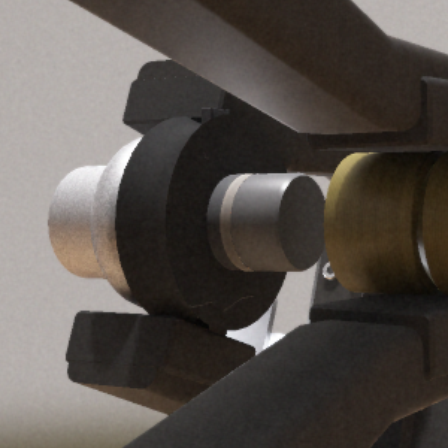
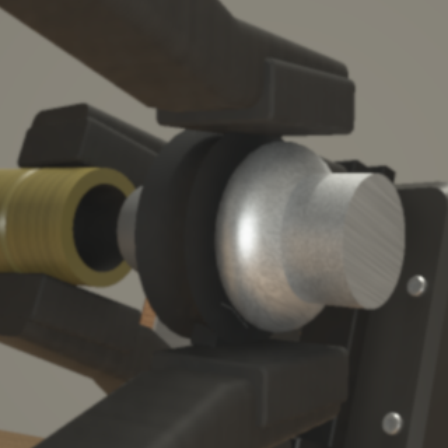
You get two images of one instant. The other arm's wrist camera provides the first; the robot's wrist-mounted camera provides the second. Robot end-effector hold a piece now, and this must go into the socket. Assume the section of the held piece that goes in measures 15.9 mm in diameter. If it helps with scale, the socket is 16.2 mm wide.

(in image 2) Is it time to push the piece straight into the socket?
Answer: Yes. It's lined up and straight, so push it straight in.
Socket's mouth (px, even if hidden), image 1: (359, 222)
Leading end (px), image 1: (304, 222)
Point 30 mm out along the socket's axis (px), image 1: (202, 221)
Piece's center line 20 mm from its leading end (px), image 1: (202, 222)
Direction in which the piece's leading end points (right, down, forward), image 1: [0.91, 0.00, -0.42]
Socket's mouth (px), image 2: (104, 227)
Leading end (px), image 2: (146, 229)
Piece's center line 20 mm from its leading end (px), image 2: (240, 234)
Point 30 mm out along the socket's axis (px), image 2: (239, 233)
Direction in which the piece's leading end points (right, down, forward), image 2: [-0.82, -0.03, 0.57]
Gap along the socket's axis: 10 mm
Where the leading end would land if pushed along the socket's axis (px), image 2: (104, 227)
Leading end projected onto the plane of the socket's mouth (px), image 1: (359, 222)
